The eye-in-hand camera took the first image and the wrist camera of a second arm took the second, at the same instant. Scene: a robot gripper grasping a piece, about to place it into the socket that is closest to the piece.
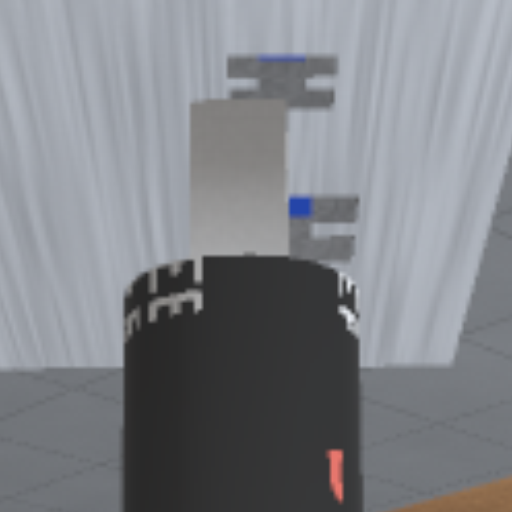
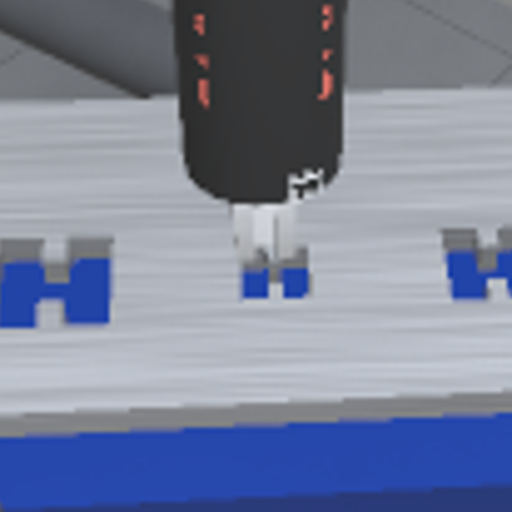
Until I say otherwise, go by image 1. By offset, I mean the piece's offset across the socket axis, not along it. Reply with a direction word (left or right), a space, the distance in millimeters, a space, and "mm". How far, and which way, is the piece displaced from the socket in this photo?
left 3.1 mm

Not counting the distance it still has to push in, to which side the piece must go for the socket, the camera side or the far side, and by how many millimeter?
To the camera side, 1.1 mm.

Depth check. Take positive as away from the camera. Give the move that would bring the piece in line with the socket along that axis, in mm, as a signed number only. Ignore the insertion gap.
-1.1
